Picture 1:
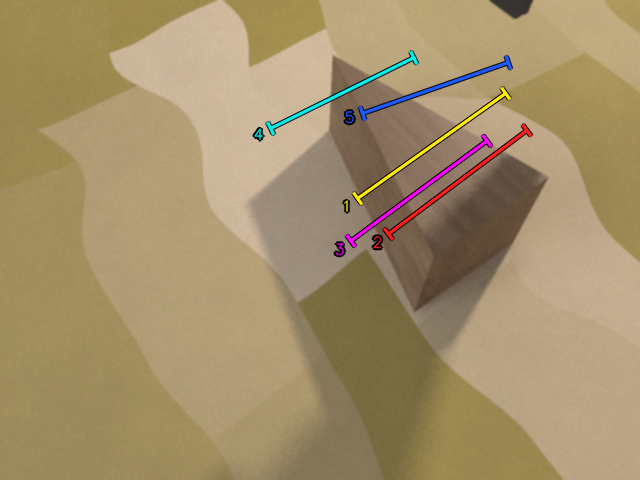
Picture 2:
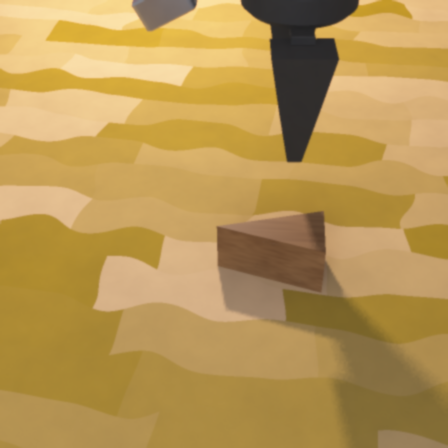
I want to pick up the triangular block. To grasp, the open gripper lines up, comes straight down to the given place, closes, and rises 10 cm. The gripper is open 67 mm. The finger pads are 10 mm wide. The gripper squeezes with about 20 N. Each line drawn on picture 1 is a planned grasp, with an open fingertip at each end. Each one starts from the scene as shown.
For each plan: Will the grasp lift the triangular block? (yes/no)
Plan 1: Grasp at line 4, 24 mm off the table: yes
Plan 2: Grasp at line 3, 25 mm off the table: yes
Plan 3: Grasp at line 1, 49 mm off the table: no
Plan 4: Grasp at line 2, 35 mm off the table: yes
